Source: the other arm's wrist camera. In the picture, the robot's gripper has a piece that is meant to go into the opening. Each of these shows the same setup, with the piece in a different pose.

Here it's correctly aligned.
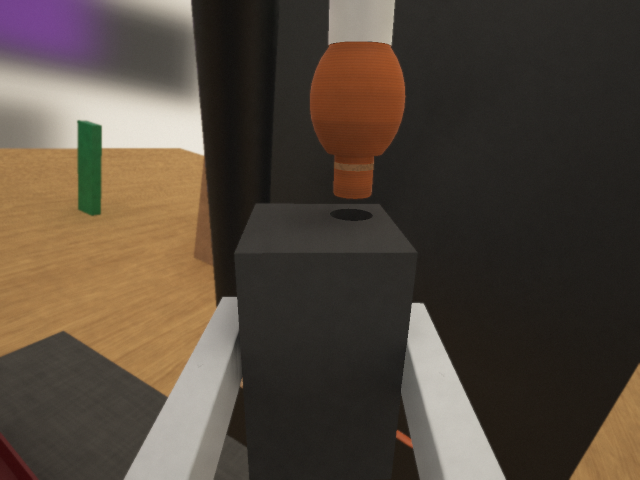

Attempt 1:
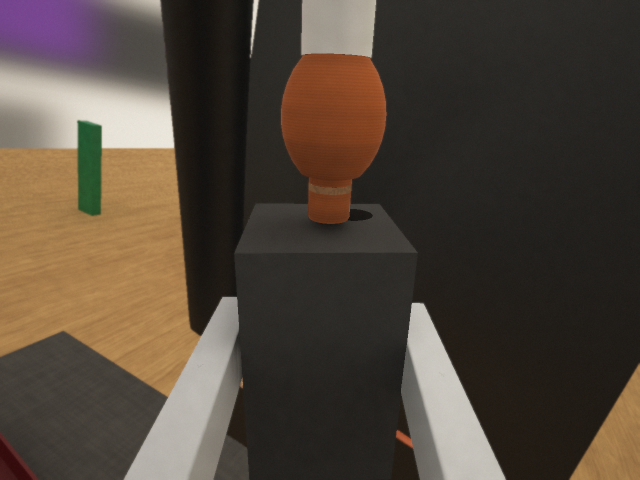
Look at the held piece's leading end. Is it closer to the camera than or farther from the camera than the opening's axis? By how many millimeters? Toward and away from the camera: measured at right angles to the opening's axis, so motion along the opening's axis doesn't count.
9.3 mm closer
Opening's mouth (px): [351, 214]
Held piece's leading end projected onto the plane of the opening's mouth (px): [328, 225]
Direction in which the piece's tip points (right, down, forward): [-0.04, 0.93, 0.37]

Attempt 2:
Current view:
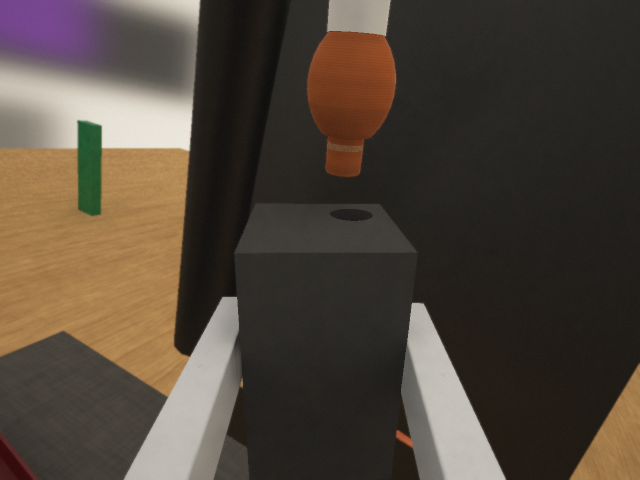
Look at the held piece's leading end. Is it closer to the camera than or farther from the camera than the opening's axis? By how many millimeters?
10.2 mm farther
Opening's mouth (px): [351, 214]
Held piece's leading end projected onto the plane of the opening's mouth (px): [341, 203]
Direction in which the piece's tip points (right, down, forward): [-0.07, 0.89, 0.44]

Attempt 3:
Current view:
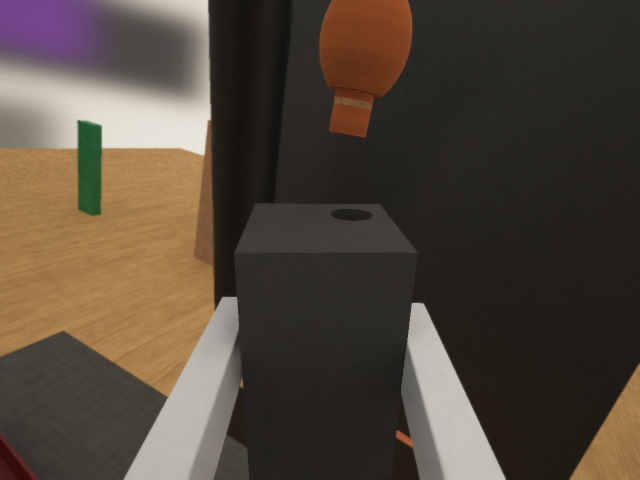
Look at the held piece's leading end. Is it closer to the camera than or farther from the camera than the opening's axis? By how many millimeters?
7.2 mm farther
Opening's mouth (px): [351, 214]
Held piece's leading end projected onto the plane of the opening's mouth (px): [344, 206]
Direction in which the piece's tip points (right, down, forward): [-0.18, 0.94, 0.28]
